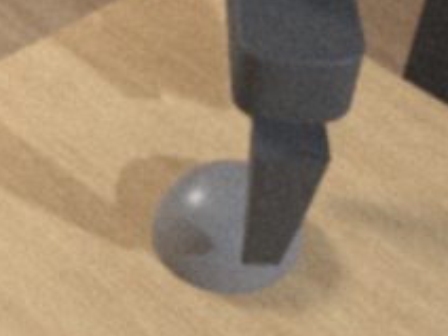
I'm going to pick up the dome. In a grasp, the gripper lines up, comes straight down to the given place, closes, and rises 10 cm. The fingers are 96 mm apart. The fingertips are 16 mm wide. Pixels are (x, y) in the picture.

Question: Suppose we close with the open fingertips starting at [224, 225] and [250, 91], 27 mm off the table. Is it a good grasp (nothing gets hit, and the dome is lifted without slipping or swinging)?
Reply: No
